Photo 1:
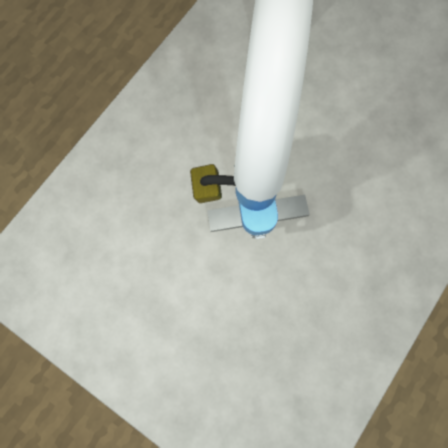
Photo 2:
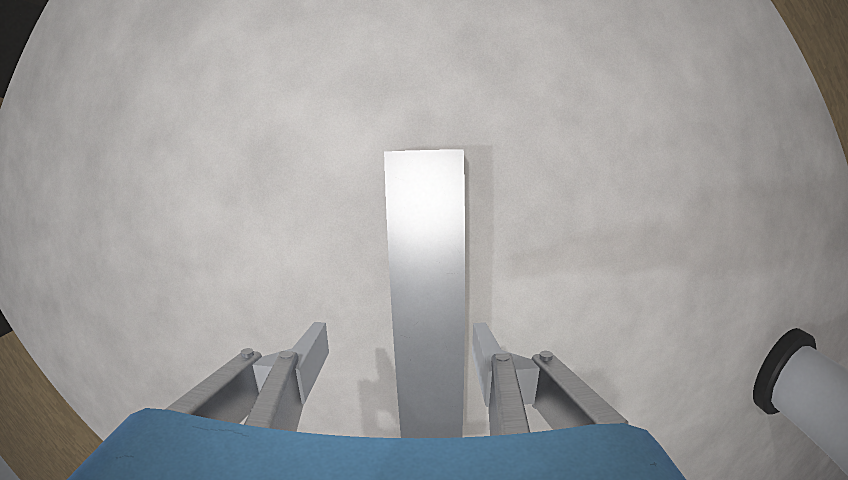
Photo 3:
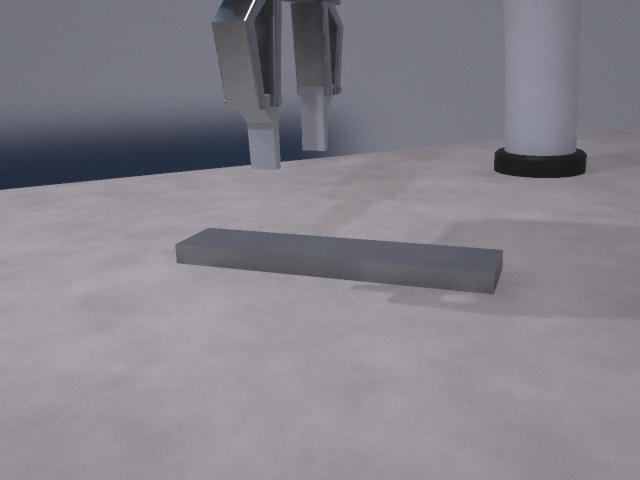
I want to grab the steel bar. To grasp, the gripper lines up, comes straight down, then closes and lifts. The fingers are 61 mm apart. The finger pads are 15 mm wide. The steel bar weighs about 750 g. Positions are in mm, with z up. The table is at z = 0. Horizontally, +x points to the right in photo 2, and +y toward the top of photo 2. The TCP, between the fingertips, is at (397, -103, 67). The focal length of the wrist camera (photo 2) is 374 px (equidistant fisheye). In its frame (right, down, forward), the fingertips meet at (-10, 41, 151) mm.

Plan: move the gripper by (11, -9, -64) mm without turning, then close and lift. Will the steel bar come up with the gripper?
Yes

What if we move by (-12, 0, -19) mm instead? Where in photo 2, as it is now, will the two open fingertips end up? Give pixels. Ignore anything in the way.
(312, 319) and (441, 320)

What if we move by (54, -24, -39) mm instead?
(448, 347) and (556, 342)

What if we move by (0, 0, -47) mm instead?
(347, 299) and (461, 299)

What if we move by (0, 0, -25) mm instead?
(339, 315) and (466, 315)

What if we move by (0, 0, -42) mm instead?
(345, 302) and (462, 302)

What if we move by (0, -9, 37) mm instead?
(306, 406) and (484, 409)

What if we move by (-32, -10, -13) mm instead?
(272, 340) and (398, 345)

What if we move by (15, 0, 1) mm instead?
(360, 340) and (507, 339)
